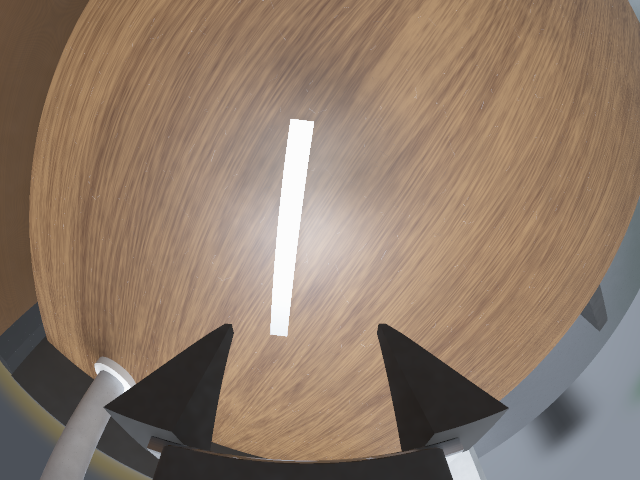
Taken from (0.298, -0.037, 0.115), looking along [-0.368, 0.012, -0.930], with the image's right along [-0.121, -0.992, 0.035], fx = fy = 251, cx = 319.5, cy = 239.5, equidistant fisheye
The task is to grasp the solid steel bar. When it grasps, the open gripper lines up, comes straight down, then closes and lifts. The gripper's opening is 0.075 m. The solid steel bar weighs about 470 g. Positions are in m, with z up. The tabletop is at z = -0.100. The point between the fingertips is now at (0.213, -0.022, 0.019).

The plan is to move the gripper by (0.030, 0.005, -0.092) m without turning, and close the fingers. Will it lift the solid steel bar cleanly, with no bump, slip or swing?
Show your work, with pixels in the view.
Open fingertips: (248, 221) and (342, 220)
Their height above the table: 0.026 m
Way in: clear.
Between the pads: nothing. They close 0.011 m short of it.
Answer: No

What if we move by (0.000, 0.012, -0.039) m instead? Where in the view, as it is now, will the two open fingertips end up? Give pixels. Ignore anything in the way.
(231, 289) and (345, 290)

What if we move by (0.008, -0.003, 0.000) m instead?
(233, 316) and (383, 315)
